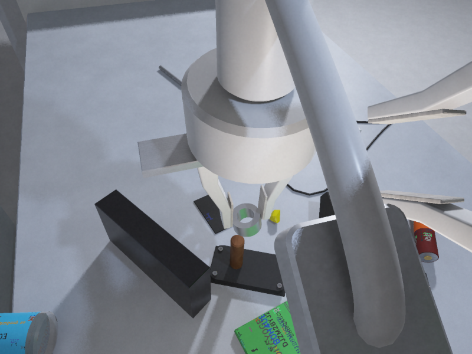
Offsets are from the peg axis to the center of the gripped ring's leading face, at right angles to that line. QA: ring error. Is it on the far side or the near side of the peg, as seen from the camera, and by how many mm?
Near side, 7 mm
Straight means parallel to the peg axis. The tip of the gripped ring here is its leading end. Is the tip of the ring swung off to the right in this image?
Yes.
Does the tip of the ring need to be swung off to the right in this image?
No.
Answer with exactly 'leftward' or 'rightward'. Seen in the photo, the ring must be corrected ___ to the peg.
leftward
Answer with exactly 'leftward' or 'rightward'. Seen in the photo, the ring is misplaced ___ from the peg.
rightward
